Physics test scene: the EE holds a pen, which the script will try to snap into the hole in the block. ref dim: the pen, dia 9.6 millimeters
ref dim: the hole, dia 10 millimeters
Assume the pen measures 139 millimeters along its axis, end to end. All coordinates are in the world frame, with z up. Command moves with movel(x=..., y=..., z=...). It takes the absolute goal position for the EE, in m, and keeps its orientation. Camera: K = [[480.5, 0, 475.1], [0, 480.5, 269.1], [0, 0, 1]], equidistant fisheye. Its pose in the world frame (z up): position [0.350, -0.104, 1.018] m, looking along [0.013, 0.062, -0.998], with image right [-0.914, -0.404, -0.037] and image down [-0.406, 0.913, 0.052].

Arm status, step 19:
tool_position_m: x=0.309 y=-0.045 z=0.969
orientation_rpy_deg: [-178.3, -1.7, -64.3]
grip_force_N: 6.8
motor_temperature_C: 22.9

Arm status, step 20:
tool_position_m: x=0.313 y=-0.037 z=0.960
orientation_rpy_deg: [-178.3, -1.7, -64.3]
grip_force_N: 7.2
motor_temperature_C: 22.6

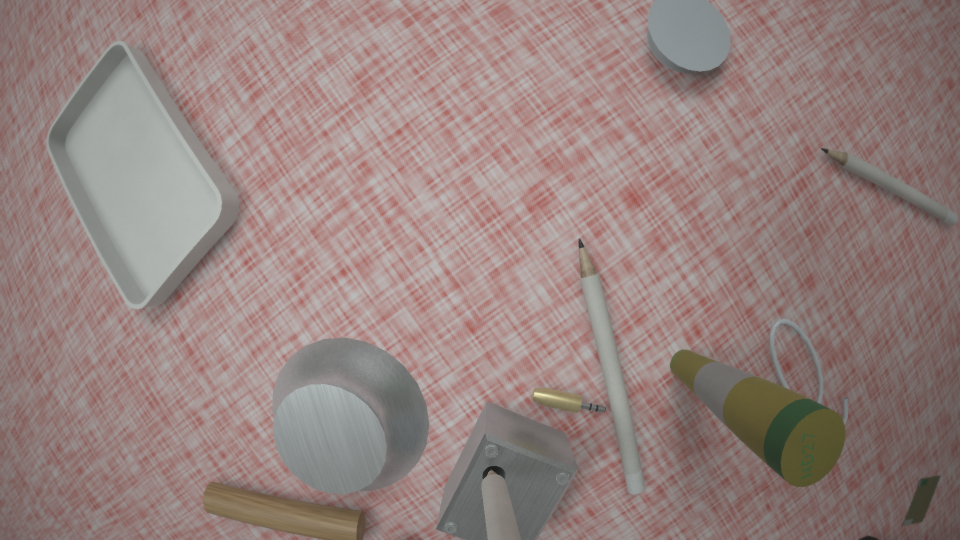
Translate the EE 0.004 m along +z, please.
movel(x=0.313, y=-0.037, z=0.964)
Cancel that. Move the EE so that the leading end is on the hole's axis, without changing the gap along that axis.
movel(x=0.310, y=-0.034, z=0.960)
